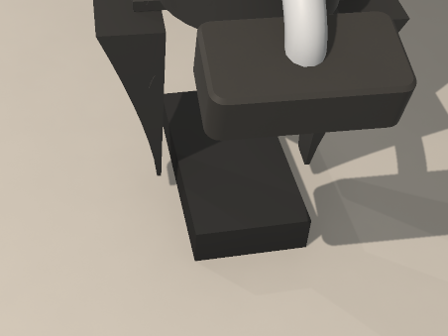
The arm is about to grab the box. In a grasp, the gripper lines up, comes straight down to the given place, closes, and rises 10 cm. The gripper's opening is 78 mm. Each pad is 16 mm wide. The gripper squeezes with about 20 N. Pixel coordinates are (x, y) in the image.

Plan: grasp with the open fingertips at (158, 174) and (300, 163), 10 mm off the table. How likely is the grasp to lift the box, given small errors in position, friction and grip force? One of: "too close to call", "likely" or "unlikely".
likely
